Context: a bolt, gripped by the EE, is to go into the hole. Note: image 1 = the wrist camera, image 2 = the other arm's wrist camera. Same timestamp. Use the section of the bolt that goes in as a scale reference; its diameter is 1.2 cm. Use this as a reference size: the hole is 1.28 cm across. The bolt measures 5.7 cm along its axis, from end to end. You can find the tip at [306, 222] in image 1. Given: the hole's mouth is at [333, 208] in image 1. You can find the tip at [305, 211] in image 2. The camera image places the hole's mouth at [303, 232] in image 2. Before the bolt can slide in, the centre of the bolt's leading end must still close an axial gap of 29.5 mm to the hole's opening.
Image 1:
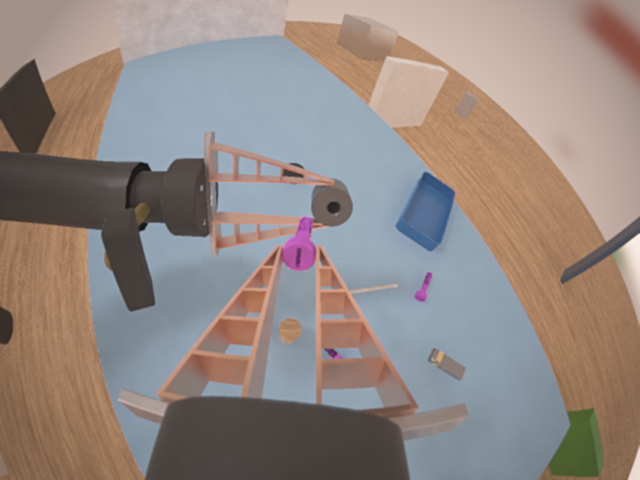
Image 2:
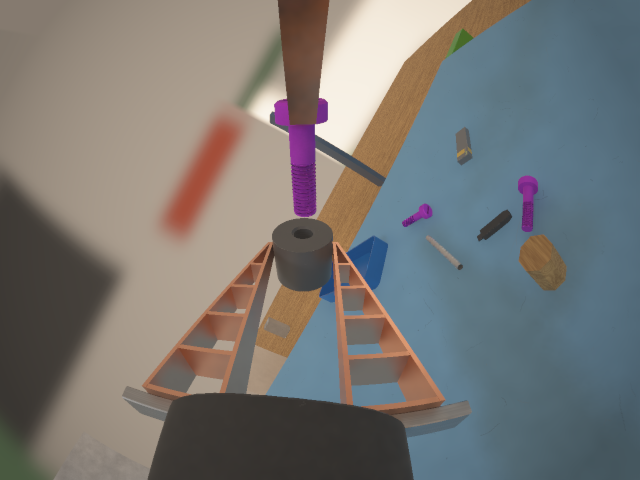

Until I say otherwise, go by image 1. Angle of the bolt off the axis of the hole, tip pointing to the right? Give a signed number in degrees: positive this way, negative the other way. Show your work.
Tip at [306, 222]
50 mm back along its center line: [299, 252]
If it were straight, that would be at [303, 253]
The difference has a component of 3.8 px to the left
At about 1.47 px/mm, that's 3.8 / 1.47 = 2.6 mm
Its rear end leans asin(2.6 / 50) = 3° that way, so its tip points to the right
=> 3
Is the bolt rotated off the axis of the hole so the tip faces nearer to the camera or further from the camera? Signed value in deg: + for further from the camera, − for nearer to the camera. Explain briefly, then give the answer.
If it were straight, the bolt would be seen about 25° from end-on
It's seen about 25° from end-on
Its rear end leans 25 - 25 = 0°
=> 0
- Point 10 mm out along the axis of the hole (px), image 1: [334, 212]
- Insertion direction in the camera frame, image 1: [-0.01, -0.49, 0.87]
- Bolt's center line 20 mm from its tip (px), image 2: [303, 176]
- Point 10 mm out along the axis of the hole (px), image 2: [302, 219]
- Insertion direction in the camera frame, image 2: [0.00, 0.82, 0.58]
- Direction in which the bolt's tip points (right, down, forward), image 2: [0.01, 0.78, 0.62]
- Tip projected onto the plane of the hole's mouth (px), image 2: [306, 255]
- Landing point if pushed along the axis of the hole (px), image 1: [307, 209]
